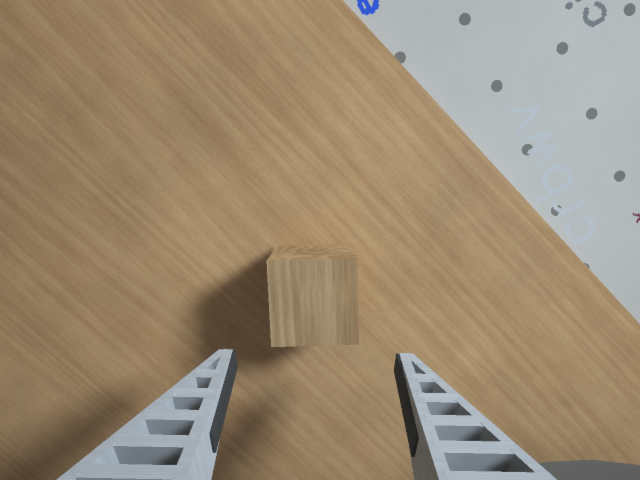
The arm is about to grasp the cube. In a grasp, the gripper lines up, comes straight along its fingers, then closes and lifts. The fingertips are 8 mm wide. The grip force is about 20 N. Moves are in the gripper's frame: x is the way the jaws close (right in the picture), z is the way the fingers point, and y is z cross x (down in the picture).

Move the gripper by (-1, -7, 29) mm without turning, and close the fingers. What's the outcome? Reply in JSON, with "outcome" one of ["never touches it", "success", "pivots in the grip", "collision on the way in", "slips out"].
{"outcome": "success"}

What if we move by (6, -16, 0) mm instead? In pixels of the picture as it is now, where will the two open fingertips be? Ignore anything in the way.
(252, 321) and (420, 324)

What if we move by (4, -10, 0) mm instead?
(247, 335) and (411, 338)

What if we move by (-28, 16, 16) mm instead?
(175, 356) and (311, 359)

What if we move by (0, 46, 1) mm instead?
(246, 441) and (381, 444)
